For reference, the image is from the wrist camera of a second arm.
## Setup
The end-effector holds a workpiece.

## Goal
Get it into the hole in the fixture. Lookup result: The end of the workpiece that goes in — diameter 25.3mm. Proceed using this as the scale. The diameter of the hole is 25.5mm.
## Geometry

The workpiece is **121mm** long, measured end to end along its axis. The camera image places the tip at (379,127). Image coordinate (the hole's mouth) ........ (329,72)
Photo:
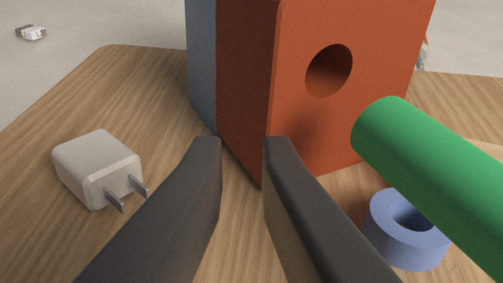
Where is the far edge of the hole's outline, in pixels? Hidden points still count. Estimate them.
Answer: (344,83)

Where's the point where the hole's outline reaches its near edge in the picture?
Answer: (311,59)

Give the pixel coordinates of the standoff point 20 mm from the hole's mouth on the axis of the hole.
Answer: (360,92)

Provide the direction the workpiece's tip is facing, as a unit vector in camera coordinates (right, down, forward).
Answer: [-0.38, -0.53, 0.76]

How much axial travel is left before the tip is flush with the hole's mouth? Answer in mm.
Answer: 37.5 mm

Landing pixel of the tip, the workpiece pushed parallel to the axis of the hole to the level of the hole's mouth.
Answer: (319,84)

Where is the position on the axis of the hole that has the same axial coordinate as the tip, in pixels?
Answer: (392,113)

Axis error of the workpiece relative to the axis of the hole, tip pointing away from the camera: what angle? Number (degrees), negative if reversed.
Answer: 5.0

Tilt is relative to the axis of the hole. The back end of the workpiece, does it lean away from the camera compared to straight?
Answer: No
